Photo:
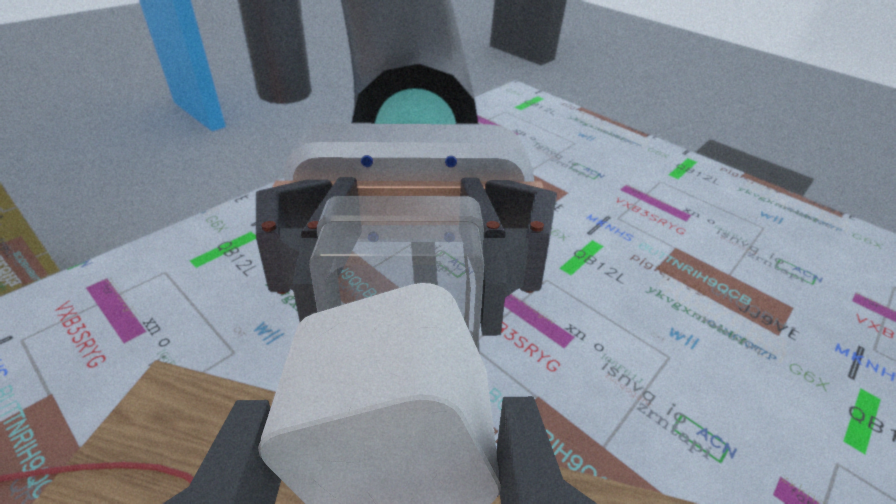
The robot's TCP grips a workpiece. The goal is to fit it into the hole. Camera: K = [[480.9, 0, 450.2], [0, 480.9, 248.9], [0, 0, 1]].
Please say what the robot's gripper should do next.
Twist the workpiece 20° clockwise, as seen from its back end. Move the workpiece 8 mm away from the viewer. Then guide it straight in.
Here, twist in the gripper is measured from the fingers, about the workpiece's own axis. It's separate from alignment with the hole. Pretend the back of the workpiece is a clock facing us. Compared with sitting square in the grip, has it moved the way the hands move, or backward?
It has moved backward, 20°.
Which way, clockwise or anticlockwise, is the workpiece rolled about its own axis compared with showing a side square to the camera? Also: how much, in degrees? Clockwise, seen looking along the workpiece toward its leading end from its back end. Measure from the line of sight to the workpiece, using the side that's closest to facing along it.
26° anticlockwise
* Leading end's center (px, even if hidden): (395, 354)
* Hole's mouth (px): (400, 321)
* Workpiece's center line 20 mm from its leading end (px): (390, 425)
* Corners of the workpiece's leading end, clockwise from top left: (287, 322), (442, 276), (490, 383), (358, 417)
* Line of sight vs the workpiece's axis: 47°
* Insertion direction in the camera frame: [-0.03, -0.55, 0.84]
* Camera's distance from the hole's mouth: 14.2 cm
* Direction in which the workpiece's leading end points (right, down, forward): [-0.04, -0.56, 0.83]
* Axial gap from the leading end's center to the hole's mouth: 21 mm
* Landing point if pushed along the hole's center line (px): (400, 301)
